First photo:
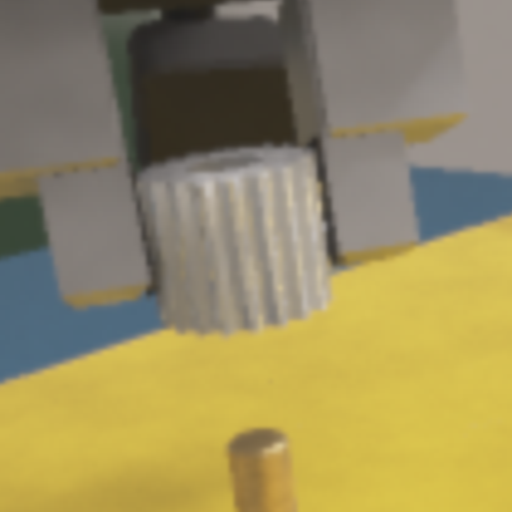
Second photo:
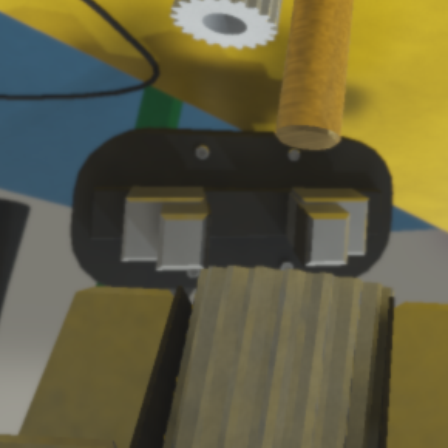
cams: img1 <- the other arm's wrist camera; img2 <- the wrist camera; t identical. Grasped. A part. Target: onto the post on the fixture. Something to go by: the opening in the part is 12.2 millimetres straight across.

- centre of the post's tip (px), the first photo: (257, 439)
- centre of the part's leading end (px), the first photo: (247, 306)
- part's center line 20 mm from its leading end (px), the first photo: (226, 182)
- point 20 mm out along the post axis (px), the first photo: (242, 327)
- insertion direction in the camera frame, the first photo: [0.08, 0.90, 0.43]
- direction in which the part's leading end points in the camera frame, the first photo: [0.12, 0.89, 0.44]
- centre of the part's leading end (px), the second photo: (298, 282)
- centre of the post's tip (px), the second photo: (307, 140)
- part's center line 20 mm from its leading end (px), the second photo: (276, 436)
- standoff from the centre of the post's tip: 22.8 mm
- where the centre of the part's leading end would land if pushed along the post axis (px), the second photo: (314, 137)
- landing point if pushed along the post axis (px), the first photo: (263, 434)
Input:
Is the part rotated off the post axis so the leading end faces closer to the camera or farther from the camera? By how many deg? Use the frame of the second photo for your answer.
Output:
0°
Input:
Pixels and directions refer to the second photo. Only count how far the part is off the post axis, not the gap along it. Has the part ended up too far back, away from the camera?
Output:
No
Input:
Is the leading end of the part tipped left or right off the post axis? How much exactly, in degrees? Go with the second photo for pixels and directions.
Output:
right, 2°
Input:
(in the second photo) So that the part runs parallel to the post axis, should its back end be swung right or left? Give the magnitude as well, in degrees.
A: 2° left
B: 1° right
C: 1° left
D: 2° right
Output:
D
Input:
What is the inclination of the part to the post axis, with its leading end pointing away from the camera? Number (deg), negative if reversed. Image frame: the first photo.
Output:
0
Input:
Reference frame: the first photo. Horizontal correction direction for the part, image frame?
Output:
left
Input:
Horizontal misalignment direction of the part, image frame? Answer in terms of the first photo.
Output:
right
